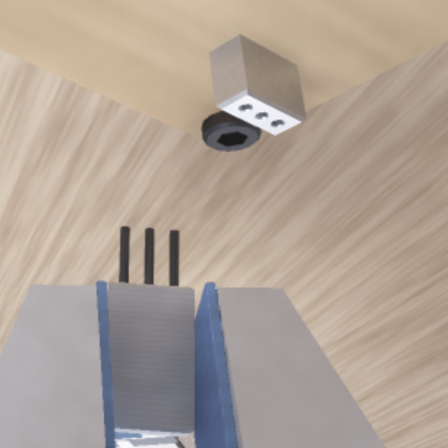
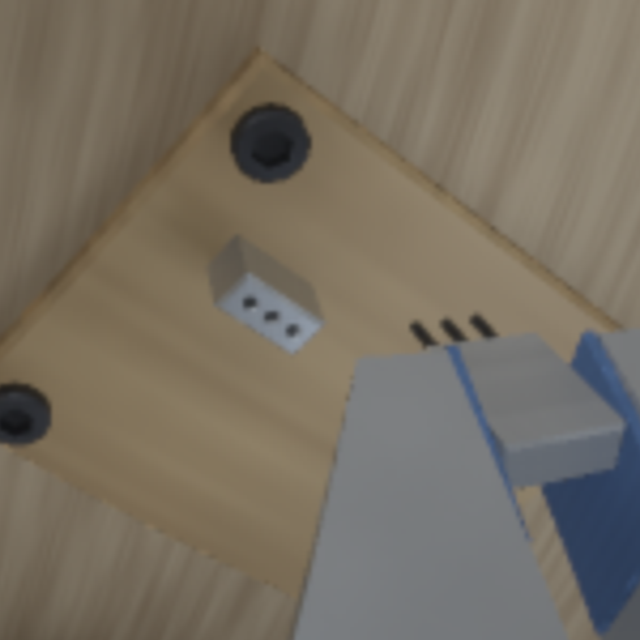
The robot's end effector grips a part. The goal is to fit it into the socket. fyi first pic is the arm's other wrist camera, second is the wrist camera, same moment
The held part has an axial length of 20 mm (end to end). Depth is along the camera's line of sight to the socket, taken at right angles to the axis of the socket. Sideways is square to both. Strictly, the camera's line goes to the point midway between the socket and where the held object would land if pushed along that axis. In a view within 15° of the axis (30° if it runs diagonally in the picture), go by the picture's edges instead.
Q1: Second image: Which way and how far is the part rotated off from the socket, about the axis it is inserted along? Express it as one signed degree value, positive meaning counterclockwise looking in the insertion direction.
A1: +38°
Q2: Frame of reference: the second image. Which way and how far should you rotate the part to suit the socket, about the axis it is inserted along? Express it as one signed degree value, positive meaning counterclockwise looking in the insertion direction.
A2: -38°
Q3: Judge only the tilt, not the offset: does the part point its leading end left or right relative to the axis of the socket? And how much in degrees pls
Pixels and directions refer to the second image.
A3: 6° left
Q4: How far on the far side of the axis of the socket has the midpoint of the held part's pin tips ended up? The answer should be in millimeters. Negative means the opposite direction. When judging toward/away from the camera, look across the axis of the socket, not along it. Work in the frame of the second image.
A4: 0
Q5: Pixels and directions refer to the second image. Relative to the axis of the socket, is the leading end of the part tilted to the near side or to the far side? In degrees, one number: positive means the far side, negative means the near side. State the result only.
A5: 5
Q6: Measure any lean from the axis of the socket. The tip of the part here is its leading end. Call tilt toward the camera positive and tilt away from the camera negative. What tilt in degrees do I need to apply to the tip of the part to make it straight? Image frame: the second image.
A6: +5°
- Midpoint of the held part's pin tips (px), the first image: [149, 229]
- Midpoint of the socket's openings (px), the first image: [261, 115]
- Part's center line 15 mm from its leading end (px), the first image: [147, 376]
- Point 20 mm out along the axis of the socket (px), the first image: [288, 297]
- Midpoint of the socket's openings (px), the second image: [271, 317]
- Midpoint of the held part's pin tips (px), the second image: [446, 323]
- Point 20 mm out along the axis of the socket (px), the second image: [312, 469]
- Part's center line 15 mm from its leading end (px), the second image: [528, 418]
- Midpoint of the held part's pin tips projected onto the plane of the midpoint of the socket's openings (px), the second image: [410, 257]
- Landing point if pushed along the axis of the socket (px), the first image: [143, 141]
